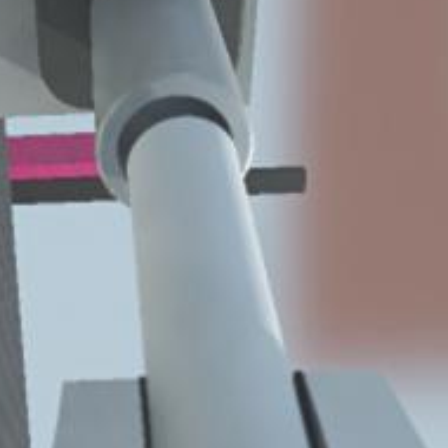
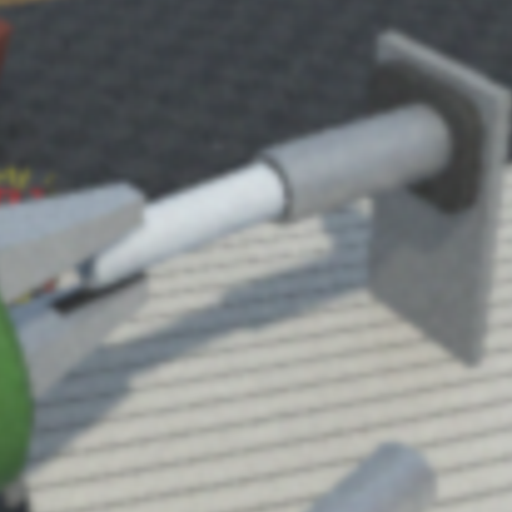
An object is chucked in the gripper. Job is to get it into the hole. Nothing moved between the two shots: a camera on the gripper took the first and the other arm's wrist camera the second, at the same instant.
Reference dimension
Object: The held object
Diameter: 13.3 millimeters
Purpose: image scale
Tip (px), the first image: (181, 166)
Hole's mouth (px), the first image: (174, 151)
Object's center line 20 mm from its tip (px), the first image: (198, 266)
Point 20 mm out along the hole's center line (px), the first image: (190, 235)
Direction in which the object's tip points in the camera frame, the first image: [0.01, -0.70, 0.72]
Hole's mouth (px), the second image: (272, 189)
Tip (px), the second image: (267, 191)
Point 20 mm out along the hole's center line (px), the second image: (202, 212)
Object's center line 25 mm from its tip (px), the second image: (183, 223)
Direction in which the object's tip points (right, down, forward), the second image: [0.79, -0.35, 0.50]
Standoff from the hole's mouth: 2.1 mm
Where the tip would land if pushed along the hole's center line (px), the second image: (274, 188)
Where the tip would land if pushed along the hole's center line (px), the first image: (180, 158)
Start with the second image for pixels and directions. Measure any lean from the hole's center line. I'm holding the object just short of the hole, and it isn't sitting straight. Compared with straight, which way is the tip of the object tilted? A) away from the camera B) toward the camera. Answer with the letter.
A
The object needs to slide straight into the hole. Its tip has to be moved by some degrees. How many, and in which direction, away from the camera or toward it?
4 degrees, toward the camera.
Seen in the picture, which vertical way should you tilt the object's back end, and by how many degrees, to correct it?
Up, 2°
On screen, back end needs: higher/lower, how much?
Higher, 2°
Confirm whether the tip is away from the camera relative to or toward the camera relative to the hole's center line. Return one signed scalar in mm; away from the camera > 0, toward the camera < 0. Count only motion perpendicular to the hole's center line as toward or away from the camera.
-1.3
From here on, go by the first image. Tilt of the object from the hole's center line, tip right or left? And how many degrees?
Right, 1°
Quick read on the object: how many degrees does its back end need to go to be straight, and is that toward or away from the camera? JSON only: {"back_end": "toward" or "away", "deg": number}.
{"back_end": "toward", "deg": 4}
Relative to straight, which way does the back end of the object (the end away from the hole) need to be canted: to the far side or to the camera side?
Camera side
